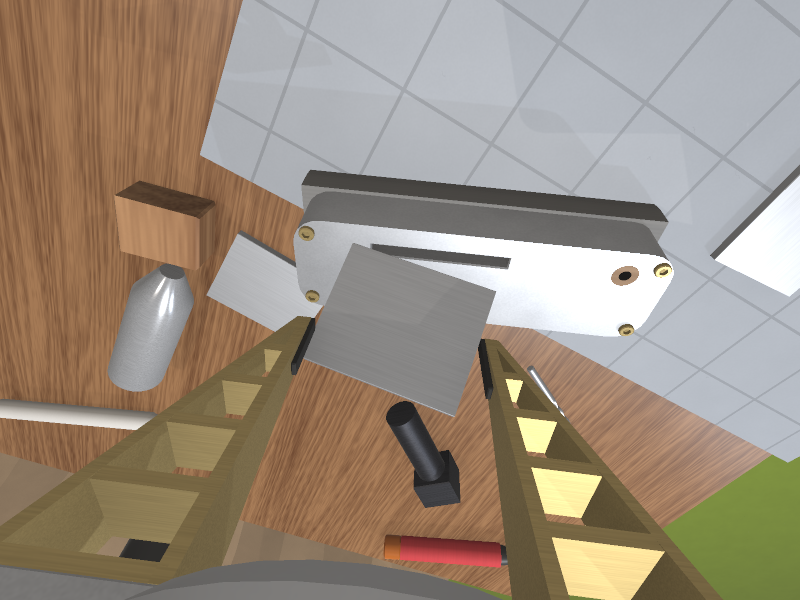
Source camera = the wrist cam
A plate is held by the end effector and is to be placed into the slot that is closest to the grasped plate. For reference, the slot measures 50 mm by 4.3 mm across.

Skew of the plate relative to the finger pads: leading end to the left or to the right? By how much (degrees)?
14° right
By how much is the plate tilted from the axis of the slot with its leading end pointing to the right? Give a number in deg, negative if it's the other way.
17
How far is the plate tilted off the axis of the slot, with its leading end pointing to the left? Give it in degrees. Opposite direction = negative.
-17
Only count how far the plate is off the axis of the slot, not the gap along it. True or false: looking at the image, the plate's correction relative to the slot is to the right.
True
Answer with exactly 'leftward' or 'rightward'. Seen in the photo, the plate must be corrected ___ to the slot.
rightward
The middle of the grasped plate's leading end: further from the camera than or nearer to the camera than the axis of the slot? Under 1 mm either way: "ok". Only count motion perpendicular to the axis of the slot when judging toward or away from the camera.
nearer
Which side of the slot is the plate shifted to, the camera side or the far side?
The camera side, 5.9 mm.
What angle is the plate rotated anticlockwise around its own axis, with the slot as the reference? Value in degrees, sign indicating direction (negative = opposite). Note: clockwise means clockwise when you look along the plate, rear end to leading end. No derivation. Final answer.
-1
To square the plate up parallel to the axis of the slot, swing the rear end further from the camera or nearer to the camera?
nearer
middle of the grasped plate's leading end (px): [422, 268]
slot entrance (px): [439, 256]
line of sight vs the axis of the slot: 37°
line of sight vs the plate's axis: 70°
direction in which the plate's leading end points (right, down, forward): [0.36, -0.89, 0.27]
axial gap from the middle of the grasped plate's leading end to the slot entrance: 14.8 mm
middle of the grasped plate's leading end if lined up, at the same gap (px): [438, 282]
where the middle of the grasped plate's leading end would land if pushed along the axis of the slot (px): [424, 242]
